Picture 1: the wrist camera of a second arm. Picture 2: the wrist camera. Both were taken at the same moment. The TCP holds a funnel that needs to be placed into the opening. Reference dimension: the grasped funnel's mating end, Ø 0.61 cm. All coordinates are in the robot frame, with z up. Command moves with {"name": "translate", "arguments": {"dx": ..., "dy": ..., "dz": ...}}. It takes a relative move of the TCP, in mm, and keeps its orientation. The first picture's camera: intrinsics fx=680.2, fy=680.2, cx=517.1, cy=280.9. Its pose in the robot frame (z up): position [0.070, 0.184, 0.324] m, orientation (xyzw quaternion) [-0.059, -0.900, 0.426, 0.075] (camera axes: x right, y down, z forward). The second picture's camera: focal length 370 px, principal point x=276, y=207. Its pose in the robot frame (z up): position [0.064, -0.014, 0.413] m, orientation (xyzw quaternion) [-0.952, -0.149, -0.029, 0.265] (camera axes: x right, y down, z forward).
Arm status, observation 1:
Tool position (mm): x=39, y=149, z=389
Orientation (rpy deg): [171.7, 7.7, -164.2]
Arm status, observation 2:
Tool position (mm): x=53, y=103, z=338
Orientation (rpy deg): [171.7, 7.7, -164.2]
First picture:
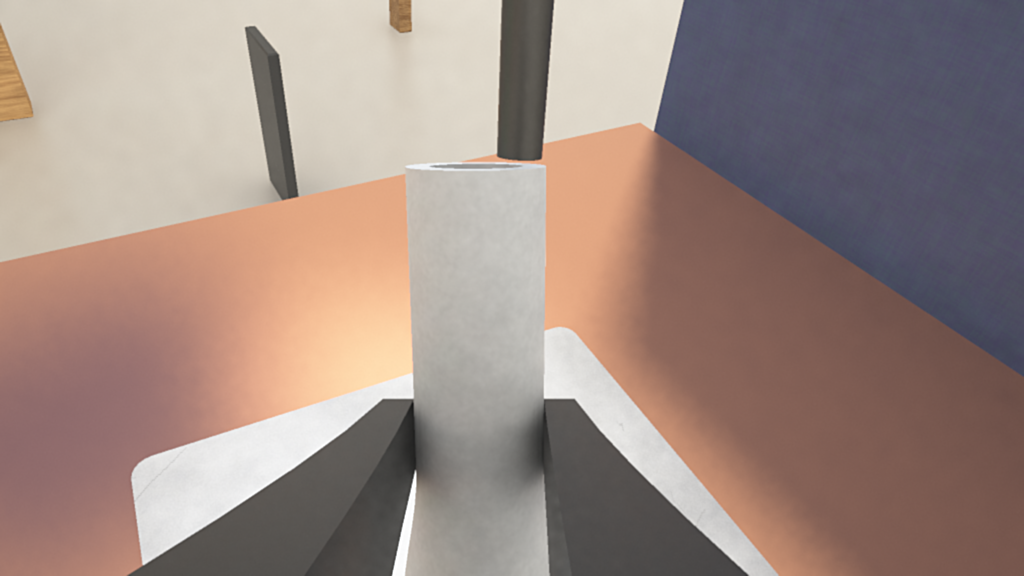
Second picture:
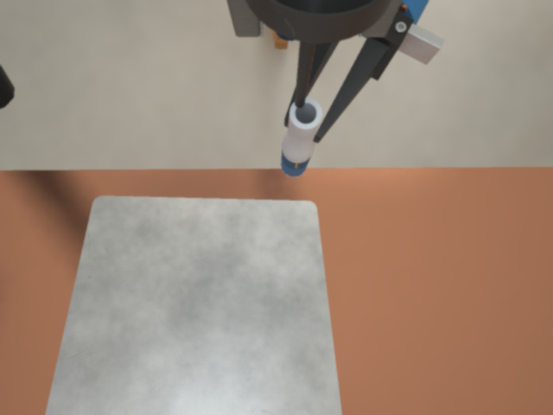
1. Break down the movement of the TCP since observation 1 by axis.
x=14, y=-46, z=-51
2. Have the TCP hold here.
{"name": "translate", "arguments": {"dx": 0, "dy": 0, "dz": 0}}
